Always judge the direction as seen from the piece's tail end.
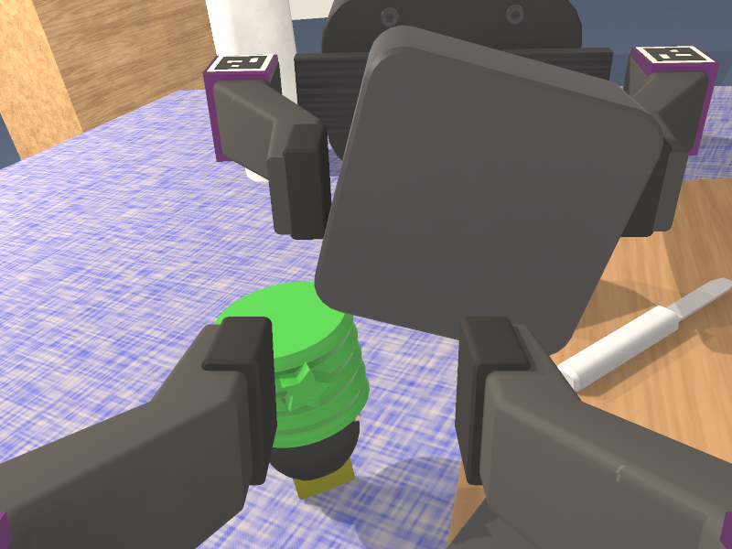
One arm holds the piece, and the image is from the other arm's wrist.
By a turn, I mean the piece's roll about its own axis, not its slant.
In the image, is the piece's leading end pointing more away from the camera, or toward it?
toward
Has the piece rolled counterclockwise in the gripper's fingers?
yes
